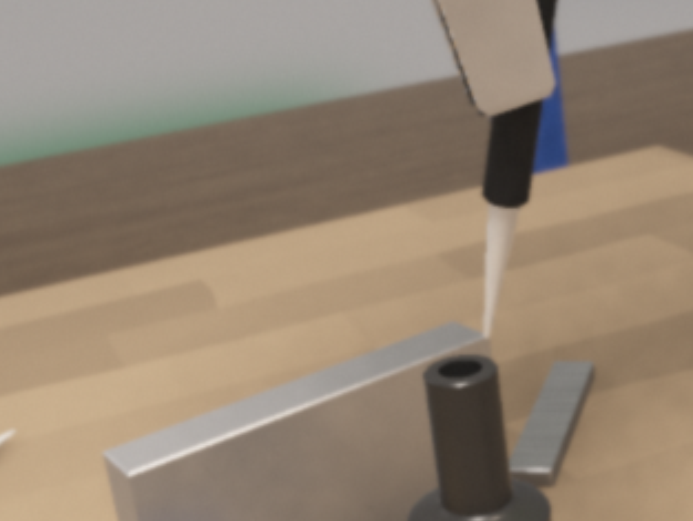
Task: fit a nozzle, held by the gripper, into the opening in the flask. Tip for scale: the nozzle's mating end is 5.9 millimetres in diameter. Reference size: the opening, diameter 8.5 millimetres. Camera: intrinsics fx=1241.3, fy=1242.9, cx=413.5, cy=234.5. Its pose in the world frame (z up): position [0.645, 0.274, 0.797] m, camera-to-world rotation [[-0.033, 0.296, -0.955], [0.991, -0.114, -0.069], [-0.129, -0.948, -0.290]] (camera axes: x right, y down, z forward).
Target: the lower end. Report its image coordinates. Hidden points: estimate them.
x=486, y=336
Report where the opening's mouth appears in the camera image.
x=460, y=368
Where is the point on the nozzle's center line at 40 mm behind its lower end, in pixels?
x=514, y=129
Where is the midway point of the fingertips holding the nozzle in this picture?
x=512, y=98
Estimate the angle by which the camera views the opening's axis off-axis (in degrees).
67 degrees
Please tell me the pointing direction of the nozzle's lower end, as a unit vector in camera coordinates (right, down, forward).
[-0.11, 0.94, 0.32]
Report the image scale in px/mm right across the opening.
5.3
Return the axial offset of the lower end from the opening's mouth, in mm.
6 mm
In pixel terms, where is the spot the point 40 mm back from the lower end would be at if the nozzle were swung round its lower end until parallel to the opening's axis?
x=461, y=128
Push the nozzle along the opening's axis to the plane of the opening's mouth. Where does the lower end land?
x=490, y=367
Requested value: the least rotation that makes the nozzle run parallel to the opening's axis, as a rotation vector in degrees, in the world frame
[14, -1, 0]
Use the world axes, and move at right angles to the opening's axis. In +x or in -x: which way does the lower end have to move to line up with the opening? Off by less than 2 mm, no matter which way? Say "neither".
neither
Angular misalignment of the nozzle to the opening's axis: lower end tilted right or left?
Left
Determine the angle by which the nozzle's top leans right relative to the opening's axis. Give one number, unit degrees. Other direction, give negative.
+13
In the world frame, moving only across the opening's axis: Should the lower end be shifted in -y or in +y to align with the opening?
-y
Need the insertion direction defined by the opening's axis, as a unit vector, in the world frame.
[0.00, 0.00, -1.00]
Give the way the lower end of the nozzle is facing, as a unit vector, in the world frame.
[-0.02, -0.23, -0.97]
